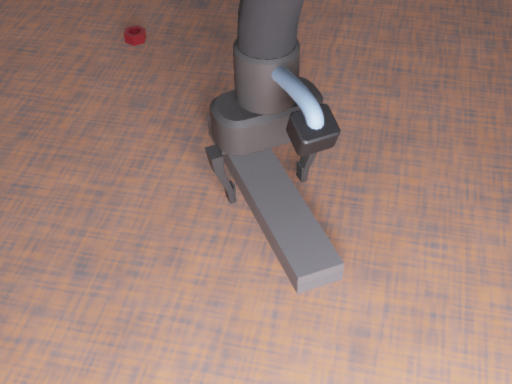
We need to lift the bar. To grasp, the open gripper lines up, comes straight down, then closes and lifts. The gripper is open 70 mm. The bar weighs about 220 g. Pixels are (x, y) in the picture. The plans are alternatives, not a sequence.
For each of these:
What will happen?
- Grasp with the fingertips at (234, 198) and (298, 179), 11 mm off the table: It's held firmly, and lifts cleanly.
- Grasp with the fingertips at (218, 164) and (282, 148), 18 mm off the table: It's held firmly, and lifts cleanly.
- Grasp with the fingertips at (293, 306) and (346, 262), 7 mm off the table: It slips out as the fingers close.
